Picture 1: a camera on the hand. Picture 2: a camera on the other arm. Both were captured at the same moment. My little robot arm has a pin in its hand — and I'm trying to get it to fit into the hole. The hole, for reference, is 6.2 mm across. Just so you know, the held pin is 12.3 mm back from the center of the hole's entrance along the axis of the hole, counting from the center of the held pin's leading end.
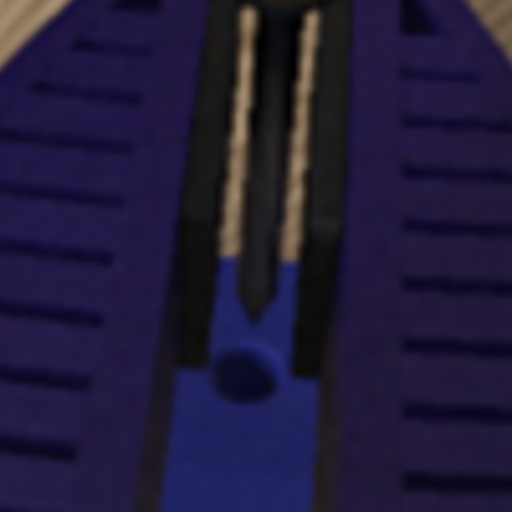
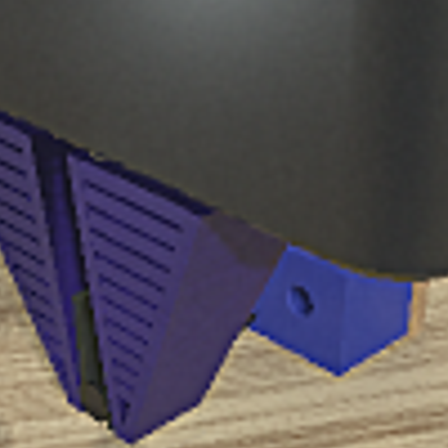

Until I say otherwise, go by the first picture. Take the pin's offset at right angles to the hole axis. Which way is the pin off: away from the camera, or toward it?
toward
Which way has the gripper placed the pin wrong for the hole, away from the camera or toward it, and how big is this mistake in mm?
Toward the camera, 2.6 mm.
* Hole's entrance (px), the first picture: (247, 371)
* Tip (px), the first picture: (253, 323)
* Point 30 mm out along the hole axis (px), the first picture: (261, 172)
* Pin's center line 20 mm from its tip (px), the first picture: (266, 179)
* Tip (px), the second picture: (257, 313)
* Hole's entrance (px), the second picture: (299, 301)
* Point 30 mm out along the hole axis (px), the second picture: (195, 360)
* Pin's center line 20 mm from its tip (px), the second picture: (184, 353)
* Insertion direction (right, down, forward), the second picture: [0.73, -0.42, 0.54]
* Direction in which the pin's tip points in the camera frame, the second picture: [0.73, -0.42, 0.53]
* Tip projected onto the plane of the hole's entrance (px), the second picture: (298, 290)
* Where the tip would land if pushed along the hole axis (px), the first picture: (247, 395)
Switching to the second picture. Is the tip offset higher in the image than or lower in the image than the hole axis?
Higher
